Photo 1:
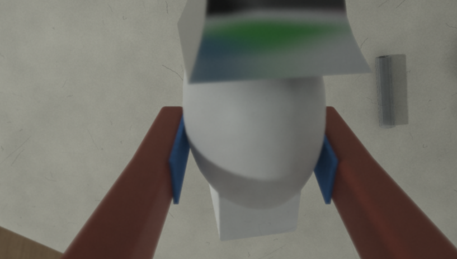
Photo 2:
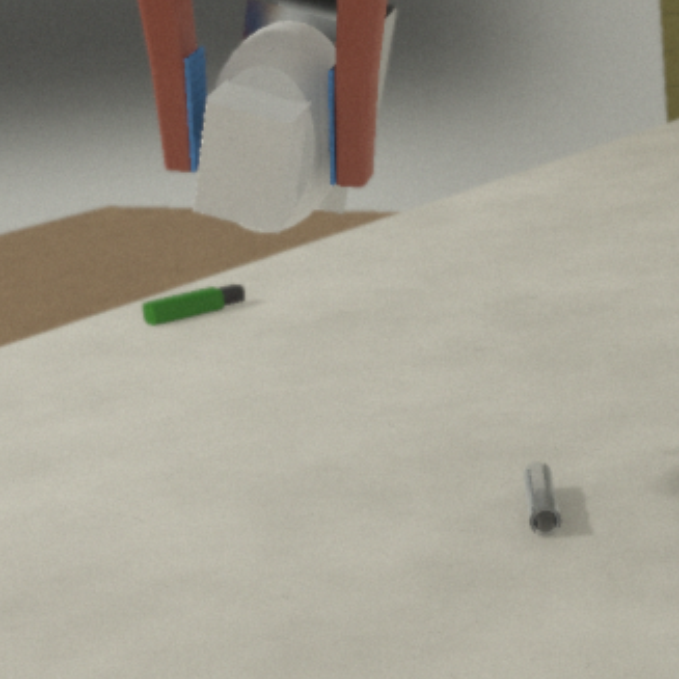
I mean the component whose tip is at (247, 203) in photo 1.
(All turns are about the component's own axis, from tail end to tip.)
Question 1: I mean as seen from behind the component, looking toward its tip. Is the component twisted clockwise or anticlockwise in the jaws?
anticlockwise
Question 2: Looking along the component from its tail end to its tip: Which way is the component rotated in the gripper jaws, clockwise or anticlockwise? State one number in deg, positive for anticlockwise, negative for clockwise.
10
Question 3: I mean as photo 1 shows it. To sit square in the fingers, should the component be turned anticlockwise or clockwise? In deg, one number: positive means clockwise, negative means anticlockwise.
10
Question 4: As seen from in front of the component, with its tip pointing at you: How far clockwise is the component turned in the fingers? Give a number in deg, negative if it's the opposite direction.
10
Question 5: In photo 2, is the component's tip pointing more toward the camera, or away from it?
toward
